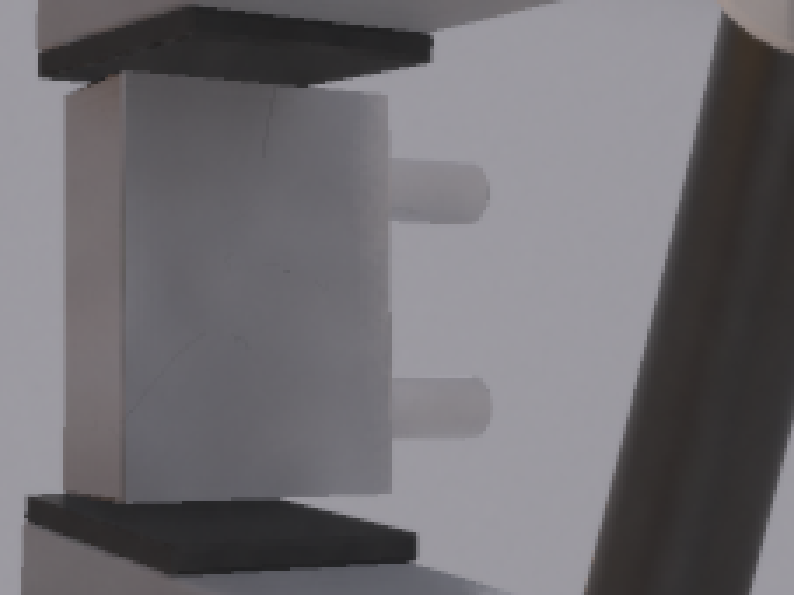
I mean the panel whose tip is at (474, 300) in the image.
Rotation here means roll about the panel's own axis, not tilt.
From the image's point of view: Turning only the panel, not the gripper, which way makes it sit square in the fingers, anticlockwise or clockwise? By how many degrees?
Clockwise, 4 degrees
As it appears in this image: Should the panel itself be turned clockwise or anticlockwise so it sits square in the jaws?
Clockwise
